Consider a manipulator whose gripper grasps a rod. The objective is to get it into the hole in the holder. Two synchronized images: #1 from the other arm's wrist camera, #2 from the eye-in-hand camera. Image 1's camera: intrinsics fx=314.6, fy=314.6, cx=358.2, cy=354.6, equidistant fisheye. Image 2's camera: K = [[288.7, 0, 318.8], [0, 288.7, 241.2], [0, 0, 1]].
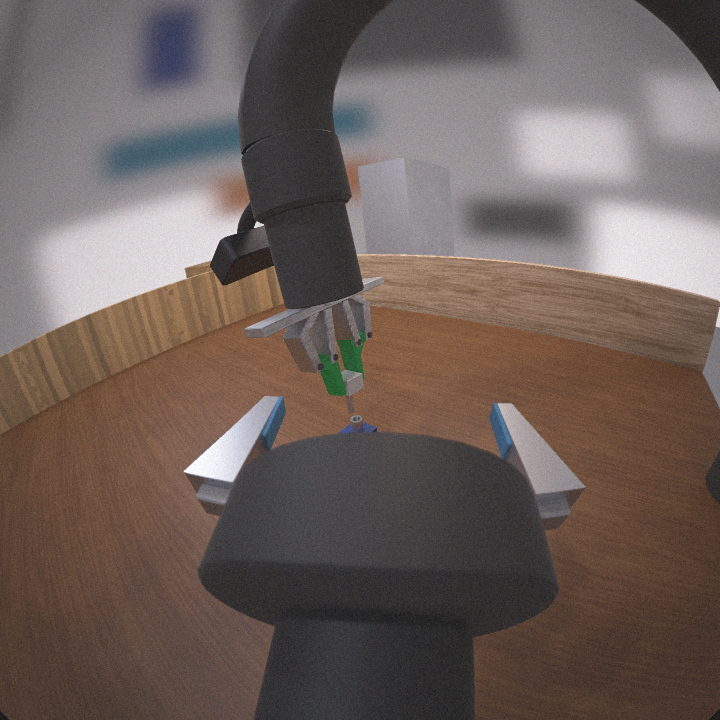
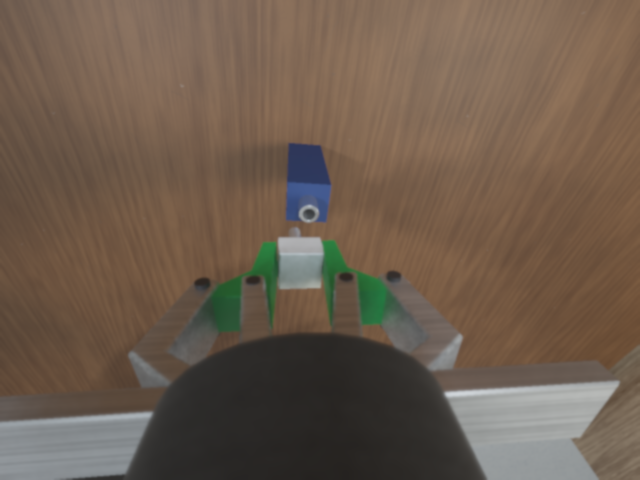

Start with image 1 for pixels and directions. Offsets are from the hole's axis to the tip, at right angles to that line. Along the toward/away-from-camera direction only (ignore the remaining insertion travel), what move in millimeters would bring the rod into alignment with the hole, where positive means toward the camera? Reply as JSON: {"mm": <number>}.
{"mm": -7.4}
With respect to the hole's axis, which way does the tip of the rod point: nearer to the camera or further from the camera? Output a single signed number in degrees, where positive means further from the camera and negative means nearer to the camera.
-6
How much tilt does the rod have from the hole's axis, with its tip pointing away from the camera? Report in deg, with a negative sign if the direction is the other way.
-6
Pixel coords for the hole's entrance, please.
(356, 418)
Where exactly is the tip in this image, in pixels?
(351, 411)
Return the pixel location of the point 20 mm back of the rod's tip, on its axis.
(348, 389)
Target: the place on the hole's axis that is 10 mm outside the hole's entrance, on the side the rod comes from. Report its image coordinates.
(354, 408)
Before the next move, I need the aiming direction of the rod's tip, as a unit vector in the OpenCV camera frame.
[0.11, 0.94, 0.32]
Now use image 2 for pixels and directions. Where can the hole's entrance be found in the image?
(308, 214)
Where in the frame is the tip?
(294, 232)
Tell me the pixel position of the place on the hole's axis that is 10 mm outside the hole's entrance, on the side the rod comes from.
(309, 224)
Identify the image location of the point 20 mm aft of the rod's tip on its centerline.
(298, 255)
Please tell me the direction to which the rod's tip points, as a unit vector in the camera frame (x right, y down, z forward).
[-0.16, -0.51, 0.84]
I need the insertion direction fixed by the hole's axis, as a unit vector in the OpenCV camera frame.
[-0.08, -0.57, 0.82]
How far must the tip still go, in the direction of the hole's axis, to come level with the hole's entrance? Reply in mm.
12.7 mm
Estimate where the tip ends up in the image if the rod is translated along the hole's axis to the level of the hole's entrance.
(294, 219)
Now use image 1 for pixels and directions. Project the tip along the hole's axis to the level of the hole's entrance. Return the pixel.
(353, 424)
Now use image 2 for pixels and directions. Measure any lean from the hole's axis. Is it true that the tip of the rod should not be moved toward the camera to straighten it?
No
